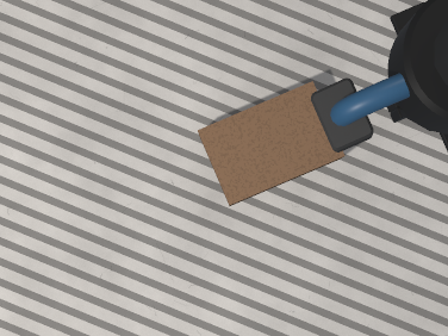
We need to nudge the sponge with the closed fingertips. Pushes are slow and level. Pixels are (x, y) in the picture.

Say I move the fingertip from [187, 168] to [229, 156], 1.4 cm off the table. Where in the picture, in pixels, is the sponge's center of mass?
[270, 145]

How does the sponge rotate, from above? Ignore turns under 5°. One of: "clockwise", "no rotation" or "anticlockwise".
no rotation
